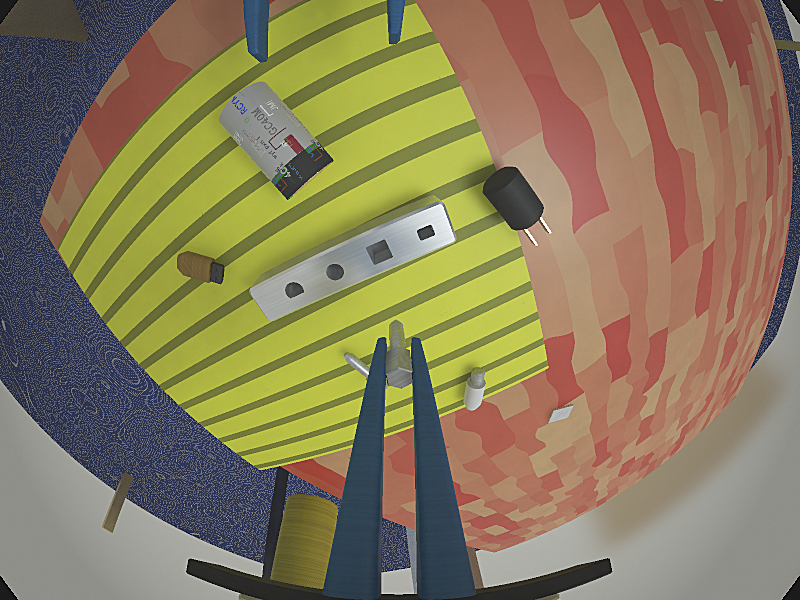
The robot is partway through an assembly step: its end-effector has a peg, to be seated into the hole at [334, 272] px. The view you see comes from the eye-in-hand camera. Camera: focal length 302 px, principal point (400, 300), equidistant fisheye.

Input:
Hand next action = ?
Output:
Swing the peg's back end 3° right, pivoting on its tip. Shift the peg 35.0 mm left and 19.6 mm closer to the camera. Then push it straight in.
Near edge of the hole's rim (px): (334, 263)
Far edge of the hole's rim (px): (335, 280)
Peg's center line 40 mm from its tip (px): (399, 371)
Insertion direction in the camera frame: [-0.09, -0.48, 0.87]
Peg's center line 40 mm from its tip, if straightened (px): (403, 371)
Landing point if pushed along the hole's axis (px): (392, 302)
